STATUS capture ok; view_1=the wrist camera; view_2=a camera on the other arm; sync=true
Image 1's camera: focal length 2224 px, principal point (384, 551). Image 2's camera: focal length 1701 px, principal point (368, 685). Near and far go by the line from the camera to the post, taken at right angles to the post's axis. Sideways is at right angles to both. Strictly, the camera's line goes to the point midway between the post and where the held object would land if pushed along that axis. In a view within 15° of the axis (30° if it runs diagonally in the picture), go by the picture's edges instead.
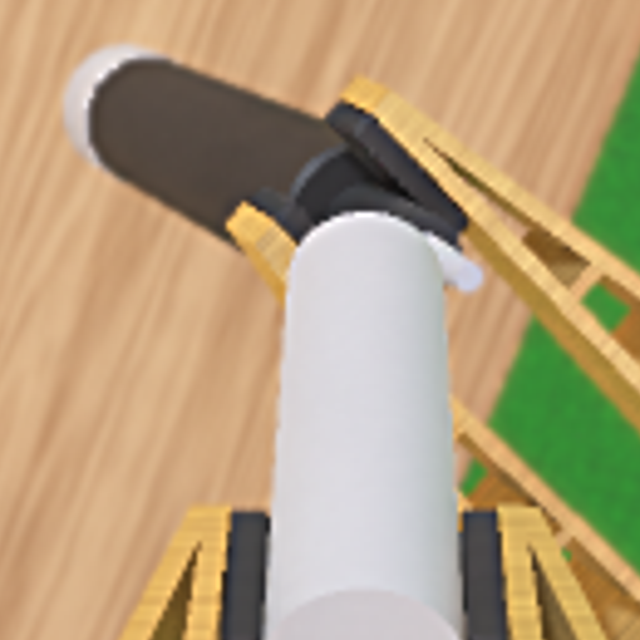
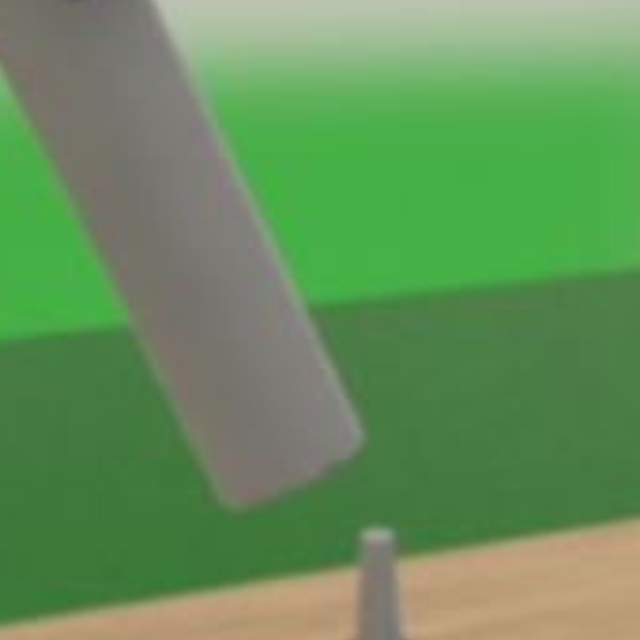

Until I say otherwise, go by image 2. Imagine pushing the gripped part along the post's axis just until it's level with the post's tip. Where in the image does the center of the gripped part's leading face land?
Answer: (295, 502)
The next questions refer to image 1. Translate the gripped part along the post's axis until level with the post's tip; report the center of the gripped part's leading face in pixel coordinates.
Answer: (354, 275)
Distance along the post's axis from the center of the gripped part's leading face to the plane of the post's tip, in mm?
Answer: 2 mm
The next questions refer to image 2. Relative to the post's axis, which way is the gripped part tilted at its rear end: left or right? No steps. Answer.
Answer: left
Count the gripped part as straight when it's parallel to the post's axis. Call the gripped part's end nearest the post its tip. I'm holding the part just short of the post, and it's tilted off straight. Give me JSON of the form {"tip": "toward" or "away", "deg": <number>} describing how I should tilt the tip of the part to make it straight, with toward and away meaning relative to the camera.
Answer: {"tip": "away", "deg": 5}
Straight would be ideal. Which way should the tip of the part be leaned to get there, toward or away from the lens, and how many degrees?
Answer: Away from the lens, 5°
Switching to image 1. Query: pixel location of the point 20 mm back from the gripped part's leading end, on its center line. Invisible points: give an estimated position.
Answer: (364, 415)
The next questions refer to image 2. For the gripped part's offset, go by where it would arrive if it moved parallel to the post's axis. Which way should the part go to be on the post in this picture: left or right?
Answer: right
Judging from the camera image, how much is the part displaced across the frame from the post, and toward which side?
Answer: 6 mm toward the left
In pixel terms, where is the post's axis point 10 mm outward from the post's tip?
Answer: (375, 395)
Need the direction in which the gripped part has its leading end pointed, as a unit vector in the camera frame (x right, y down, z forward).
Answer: [0.43, 0.85, 0.32]
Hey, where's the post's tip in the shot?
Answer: (377, 535)
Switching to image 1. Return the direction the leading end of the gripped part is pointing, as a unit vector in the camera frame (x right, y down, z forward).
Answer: [0.00, -0.54, 0.84]
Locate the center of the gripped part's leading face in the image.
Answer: (365, 282)
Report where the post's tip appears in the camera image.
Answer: (469, 277)
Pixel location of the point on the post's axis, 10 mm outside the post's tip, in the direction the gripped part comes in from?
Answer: (523, 304)
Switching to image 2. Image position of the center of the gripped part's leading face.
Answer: (294, 471)
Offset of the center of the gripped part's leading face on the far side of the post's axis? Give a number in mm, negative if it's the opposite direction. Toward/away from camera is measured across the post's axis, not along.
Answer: 7
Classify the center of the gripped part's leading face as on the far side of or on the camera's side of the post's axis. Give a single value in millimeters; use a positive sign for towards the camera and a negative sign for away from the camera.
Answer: -7
